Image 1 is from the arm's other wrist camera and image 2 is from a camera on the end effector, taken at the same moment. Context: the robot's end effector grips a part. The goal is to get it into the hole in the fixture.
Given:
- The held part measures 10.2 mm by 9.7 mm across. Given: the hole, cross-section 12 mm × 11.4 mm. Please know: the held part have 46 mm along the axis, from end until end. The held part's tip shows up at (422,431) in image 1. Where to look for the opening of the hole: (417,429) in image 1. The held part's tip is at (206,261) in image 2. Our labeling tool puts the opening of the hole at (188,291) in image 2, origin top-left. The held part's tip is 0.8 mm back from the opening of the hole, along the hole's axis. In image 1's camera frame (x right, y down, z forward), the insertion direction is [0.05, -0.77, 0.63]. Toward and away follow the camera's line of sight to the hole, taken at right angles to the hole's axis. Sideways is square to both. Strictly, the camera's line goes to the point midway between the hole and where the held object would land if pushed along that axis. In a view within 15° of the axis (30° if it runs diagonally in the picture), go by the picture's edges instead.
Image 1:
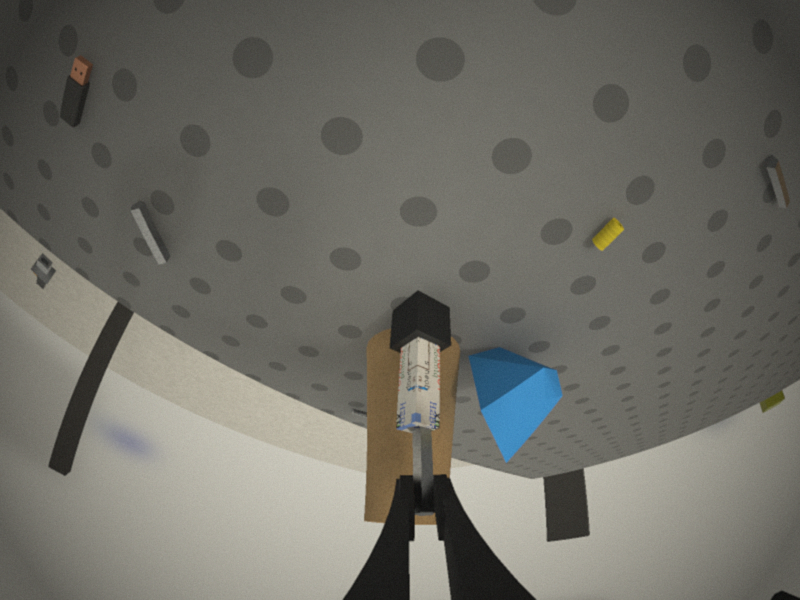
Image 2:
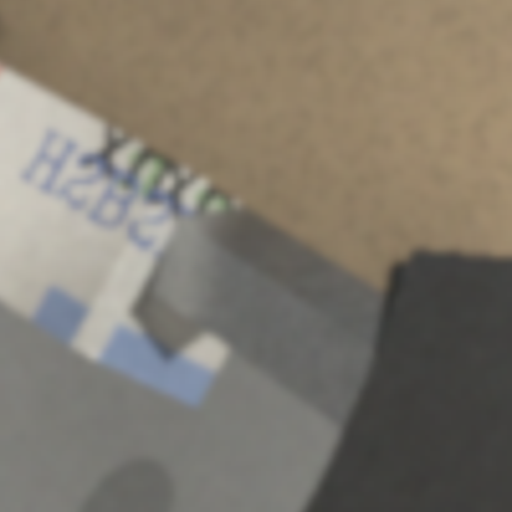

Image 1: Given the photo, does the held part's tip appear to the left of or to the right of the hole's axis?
Right
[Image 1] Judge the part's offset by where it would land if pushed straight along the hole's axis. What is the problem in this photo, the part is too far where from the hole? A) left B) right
B
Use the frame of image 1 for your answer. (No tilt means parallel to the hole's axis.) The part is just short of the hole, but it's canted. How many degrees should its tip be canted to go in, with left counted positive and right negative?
-3°
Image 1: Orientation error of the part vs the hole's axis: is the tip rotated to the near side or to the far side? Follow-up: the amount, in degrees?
Far side, 8°
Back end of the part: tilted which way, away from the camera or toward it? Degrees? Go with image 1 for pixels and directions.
Toward the camera, 8°
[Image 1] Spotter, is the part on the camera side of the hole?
No
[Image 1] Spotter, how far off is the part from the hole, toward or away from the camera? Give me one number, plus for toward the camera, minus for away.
-1.0 mm
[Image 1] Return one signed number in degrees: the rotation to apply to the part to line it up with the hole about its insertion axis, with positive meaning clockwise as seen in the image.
16
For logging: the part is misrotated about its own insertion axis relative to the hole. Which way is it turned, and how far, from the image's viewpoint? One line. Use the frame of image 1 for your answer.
counterclockwise 16 degrees
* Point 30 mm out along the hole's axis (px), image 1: (415,483)
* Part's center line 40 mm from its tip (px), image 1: (424,503)
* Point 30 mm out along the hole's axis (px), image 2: (470,452)
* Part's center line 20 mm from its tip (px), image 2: (360,364)
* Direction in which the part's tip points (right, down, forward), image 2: [-0.66, -0.26, 0.70]
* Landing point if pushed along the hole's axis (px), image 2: (199,257)
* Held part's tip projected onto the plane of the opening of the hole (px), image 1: (422,429)
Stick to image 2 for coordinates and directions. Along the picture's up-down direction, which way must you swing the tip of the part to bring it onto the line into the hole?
Downward
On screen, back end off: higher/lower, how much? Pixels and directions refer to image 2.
Lower, 3°
